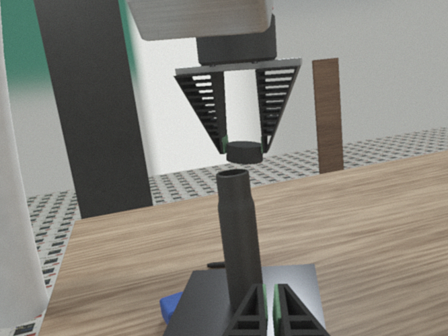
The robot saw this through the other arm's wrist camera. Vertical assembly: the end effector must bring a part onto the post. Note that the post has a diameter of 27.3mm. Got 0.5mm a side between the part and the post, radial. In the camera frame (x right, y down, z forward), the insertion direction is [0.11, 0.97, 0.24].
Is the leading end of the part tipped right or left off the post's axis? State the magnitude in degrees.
Left, 8°

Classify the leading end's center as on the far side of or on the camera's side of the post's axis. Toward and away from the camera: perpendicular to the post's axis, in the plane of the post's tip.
Far side

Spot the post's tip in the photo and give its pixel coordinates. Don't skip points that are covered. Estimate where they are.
[232, 172]

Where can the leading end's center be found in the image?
[244, 160]

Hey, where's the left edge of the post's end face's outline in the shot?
[216, 174]

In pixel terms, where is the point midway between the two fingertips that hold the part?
[245, 151]

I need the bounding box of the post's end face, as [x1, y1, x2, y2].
[216, 168, 248, 176]

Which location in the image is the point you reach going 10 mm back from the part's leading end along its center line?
[244, 149]

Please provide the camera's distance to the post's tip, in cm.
31.8 cm

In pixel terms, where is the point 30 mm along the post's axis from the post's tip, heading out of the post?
[227, 135]

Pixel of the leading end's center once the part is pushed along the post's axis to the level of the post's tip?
[244, 163]

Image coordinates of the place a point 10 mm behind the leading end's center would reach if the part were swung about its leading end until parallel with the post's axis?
[243, 149]
